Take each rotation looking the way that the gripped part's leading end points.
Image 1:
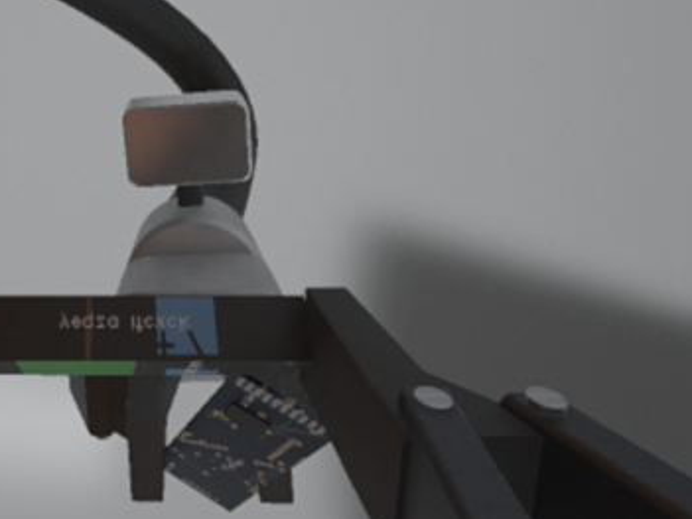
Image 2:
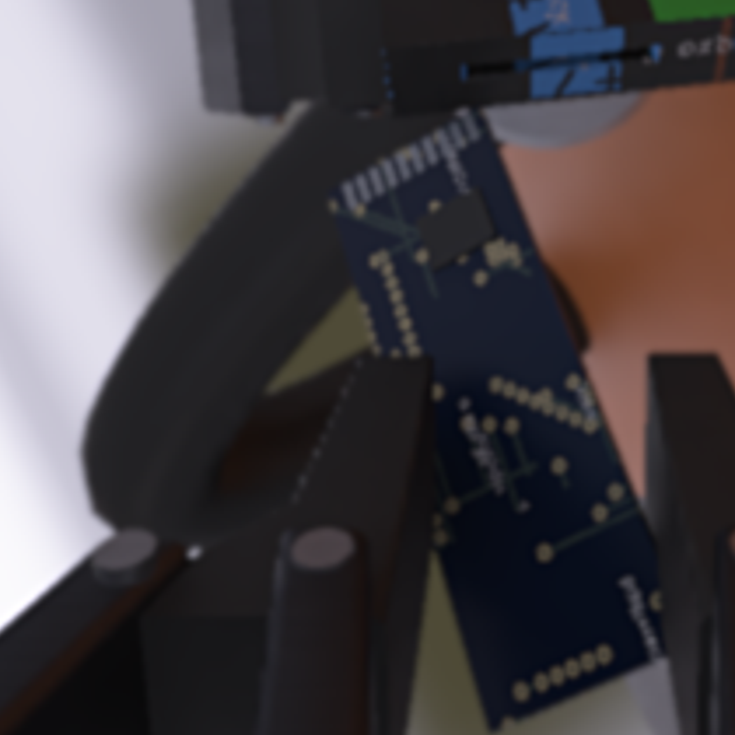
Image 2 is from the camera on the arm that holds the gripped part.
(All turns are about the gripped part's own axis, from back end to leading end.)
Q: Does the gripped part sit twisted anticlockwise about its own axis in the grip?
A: yes
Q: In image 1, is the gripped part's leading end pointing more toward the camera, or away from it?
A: toward
